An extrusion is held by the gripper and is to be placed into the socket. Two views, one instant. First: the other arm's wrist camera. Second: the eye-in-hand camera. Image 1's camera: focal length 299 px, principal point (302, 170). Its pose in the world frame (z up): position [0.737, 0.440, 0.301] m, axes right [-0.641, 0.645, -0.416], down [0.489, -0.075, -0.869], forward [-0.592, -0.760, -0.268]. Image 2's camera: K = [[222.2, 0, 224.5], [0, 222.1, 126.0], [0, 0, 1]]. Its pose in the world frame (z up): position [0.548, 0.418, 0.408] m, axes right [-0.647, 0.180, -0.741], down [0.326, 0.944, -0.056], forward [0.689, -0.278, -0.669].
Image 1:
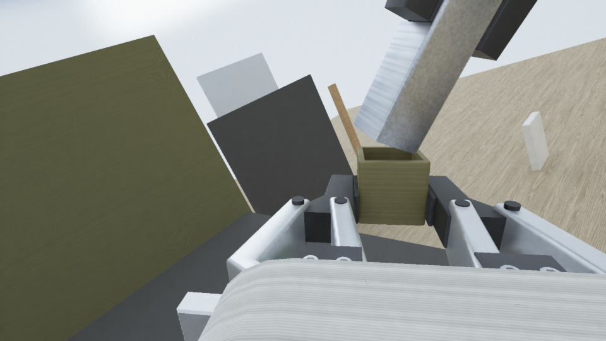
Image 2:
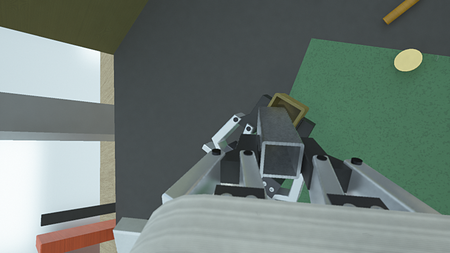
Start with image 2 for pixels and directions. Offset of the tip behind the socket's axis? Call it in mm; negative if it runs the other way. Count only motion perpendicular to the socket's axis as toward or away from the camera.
6.8

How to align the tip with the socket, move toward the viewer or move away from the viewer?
toward

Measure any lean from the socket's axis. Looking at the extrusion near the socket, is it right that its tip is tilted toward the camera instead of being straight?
No

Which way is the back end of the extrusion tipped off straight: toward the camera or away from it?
The back end is tipped toward the camera.

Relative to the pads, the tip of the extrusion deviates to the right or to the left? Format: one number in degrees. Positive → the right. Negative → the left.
0

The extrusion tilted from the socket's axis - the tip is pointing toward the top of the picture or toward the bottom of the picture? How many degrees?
up, 19°

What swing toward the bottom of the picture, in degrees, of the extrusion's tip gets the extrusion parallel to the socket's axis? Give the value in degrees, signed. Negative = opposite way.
19

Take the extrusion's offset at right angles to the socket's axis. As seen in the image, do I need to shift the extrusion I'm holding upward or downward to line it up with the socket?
upward

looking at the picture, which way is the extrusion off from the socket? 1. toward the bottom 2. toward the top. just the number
1

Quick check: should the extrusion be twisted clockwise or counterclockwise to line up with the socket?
clockwise

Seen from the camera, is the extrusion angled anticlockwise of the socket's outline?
Yes
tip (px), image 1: (383, 138)
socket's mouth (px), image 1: (390, 153)
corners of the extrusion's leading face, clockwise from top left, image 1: (351, 123), (389, 136), (417, 155), (374, 141)
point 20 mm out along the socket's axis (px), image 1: (392, 104)
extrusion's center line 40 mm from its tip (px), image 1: (436, 34)
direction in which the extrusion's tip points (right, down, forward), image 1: [-0.37, 0.86, 0.34]
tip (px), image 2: (270, 119)
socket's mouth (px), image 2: (281, 115)
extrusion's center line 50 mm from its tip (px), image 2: (277, 147)
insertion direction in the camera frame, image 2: [0.46, -0.12, 0.88]
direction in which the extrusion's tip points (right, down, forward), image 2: [0.11, -0.34, 0.93]
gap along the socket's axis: 7.4 mm
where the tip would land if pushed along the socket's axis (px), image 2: (273, 118)
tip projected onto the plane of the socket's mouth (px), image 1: (382, 156)

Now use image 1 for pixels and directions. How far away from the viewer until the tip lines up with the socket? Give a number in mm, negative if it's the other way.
6.2

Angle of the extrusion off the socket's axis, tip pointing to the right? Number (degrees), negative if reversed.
-24

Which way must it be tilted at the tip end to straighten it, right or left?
right
